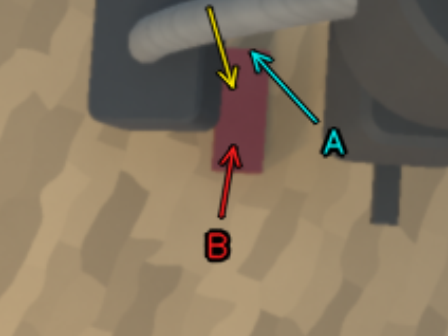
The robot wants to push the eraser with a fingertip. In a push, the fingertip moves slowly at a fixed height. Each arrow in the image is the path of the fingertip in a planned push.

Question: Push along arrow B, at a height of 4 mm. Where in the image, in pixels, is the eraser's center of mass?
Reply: [240, 111]

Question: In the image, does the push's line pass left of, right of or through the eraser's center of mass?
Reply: Through it

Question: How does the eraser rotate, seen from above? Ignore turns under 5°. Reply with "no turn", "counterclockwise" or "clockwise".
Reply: no turn
